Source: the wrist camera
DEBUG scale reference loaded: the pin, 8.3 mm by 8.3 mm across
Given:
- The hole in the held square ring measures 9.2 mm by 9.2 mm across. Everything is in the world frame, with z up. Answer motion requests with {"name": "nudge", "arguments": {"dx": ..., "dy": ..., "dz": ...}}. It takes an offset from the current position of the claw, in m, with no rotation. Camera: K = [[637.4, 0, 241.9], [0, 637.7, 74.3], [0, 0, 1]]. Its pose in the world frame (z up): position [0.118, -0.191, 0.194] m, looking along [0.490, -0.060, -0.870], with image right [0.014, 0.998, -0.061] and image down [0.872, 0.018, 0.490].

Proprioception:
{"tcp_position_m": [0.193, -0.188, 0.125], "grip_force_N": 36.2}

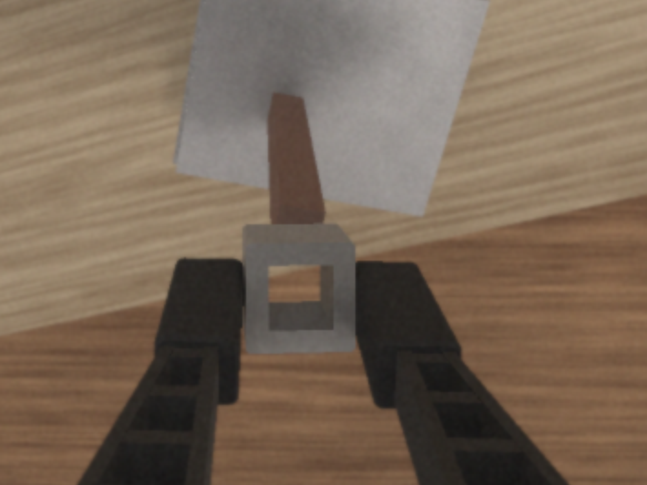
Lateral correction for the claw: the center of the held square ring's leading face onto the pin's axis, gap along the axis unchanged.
{"name": "nudge", "arguments": {"dx": 0.000, "dy": 0.002, "dz": 0.000}}
